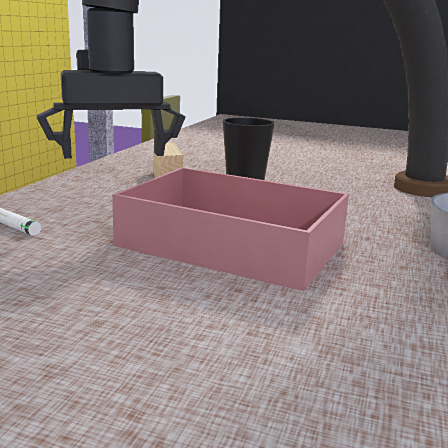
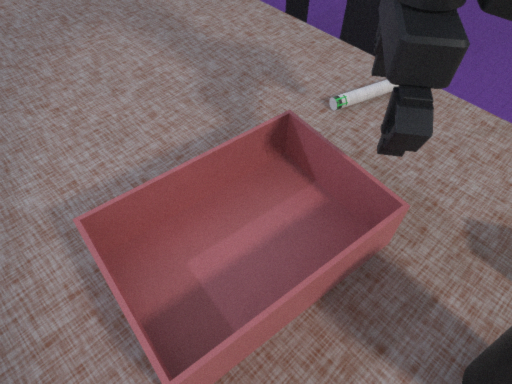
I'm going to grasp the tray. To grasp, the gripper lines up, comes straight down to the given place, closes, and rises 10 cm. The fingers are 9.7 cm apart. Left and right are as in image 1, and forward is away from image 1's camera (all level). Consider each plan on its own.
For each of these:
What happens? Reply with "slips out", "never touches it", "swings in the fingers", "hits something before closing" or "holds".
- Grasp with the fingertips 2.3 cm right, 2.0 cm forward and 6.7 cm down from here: hits something before closing
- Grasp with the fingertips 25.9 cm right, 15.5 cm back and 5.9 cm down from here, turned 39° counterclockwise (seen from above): never touches it
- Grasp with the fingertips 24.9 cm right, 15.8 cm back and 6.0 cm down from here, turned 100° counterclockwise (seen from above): hits something before closing
